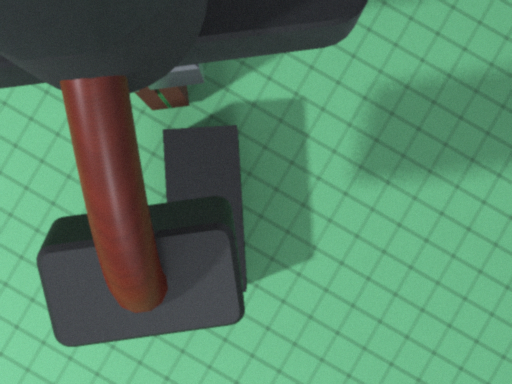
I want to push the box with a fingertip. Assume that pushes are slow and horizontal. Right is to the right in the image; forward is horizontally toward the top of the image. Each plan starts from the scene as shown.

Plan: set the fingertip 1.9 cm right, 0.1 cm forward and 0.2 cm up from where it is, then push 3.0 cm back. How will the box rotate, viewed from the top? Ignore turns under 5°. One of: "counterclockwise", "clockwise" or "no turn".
no turn

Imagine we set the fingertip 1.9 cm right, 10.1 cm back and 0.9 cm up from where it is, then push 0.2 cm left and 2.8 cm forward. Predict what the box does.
It slides along with almost no turn.

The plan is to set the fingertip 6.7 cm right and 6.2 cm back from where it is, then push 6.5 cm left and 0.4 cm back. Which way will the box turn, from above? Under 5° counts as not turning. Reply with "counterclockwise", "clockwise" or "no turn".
clockwise

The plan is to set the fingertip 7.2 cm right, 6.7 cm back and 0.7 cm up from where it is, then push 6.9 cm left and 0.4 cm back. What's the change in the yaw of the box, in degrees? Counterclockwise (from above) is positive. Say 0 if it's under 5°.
-52

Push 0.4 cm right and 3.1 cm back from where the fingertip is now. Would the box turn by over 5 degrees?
Yes.

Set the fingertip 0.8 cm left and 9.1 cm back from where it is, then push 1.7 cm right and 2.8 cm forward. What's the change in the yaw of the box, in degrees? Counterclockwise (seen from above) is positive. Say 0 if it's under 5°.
14

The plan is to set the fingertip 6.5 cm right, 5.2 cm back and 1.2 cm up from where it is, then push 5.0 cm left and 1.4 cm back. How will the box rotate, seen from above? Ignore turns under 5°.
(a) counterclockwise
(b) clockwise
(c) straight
b

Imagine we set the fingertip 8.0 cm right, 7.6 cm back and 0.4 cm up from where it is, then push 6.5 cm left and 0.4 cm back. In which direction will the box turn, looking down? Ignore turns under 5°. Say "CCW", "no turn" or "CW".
CW

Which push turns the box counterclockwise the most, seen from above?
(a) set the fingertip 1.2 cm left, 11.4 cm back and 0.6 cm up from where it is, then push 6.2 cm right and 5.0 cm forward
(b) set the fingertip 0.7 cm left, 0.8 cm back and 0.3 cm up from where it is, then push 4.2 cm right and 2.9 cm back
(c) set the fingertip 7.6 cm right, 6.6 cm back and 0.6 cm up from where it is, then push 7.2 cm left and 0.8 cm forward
(a)

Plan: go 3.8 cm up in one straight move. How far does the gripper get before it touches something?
All the way
